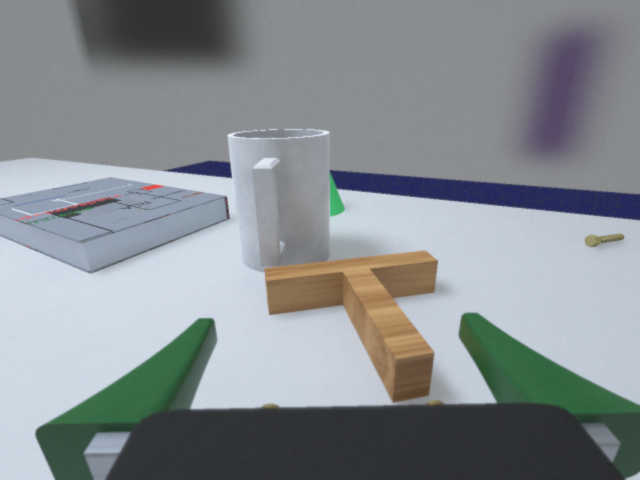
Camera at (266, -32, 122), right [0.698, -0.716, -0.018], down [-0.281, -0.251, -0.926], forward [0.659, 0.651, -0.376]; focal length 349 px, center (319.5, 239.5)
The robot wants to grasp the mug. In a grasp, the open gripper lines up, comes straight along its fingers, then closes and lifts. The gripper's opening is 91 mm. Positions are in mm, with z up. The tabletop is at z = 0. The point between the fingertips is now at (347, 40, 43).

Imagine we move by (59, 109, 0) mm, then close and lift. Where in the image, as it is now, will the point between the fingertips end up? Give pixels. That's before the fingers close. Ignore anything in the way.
(275, 223)

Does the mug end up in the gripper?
Yes

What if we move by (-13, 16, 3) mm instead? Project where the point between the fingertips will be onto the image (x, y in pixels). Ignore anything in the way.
(282, 318)
